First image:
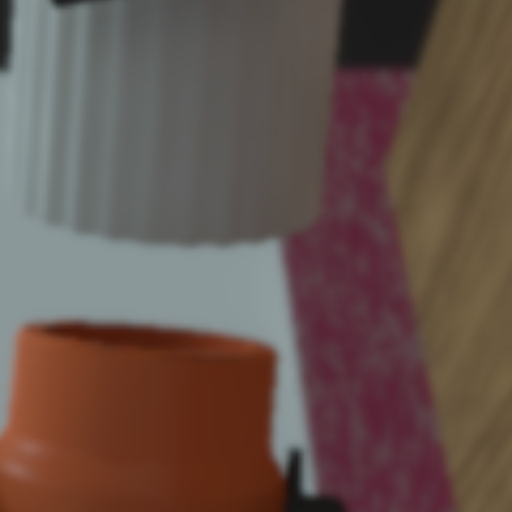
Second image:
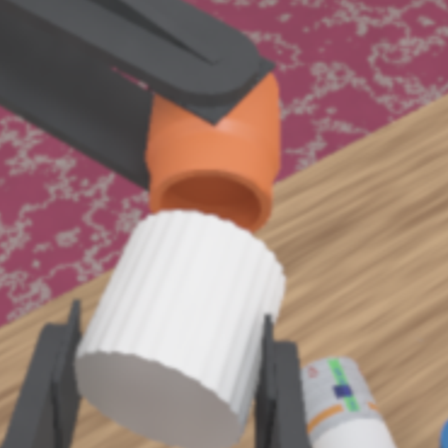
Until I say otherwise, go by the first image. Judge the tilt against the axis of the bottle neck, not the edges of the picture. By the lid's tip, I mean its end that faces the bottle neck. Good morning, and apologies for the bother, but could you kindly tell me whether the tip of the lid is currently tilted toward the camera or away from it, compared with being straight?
Away
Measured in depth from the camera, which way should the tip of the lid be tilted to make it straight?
Toward the camera
